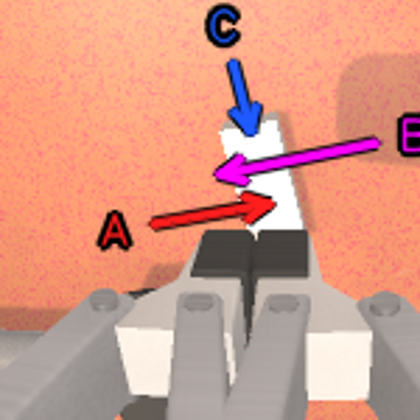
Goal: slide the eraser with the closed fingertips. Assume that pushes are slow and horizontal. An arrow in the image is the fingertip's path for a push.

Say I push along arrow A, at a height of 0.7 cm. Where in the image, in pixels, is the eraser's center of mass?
[265, 183]

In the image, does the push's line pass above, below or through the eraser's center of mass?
Below it

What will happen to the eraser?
It slides, and turns counterclockwise by about 35° (seen from above).
